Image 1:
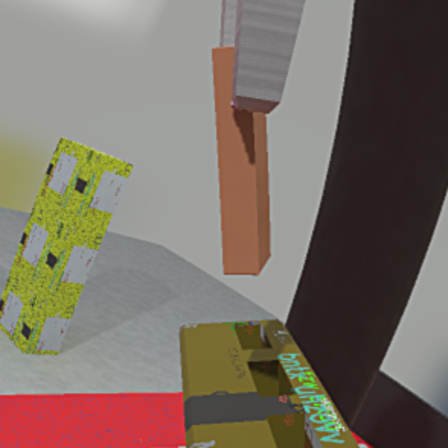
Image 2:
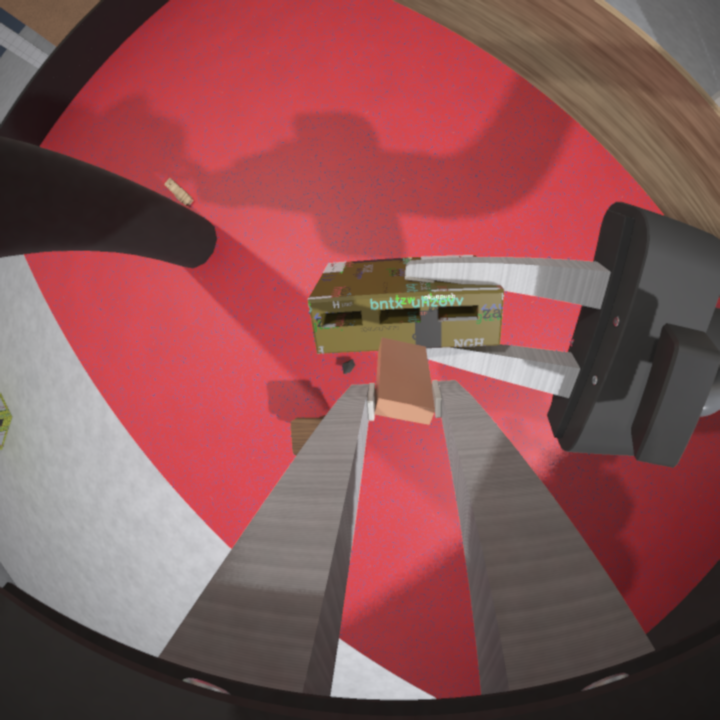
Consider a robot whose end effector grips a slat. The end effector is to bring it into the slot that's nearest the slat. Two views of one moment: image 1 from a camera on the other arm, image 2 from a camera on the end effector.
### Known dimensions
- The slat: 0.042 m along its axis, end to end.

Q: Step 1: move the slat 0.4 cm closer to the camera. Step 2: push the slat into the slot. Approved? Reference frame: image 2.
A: Not yet. Roll the slat 17 degrees counterclockwise, as seen from its rear end. Then make that move, and guide it straight in.
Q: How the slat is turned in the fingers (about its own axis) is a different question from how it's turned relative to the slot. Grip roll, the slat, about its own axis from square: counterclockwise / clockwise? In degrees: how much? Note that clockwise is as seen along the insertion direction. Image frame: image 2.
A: Clockwise, 17 degrees
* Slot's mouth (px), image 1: [269, 377]
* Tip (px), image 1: [248, 265]
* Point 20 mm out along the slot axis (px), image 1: [269, 286]
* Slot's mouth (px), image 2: [399, 315]
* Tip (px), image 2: [401, 348]
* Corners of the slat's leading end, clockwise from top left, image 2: [381, 337], [425, 346], [421, 359], [378, 350]
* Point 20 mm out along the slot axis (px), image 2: [400, 335]
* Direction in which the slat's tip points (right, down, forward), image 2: [0.08, -0.51, 0.86]
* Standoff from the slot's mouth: 2.5 cm
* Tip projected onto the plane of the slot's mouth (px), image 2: [400, 323]
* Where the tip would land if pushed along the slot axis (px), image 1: [251, 378]
